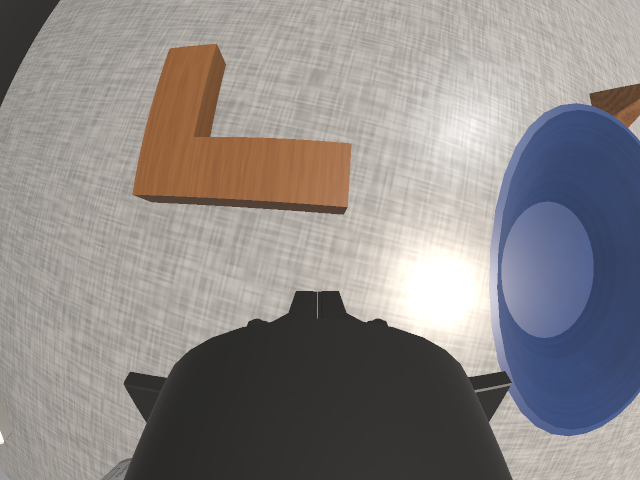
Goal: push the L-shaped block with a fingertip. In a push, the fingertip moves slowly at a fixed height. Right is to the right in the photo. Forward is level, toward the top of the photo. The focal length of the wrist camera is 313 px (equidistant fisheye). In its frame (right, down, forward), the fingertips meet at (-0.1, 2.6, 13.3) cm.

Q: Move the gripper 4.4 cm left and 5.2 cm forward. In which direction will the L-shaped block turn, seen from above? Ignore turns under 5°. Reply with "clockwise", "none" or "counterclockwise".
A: none

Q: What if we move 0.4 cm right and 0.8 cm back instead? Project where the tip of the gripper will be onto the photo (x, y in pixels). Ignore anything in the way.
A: (325, 319)

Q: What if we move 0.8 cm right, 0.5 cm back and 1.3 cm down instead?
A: (334, 306)
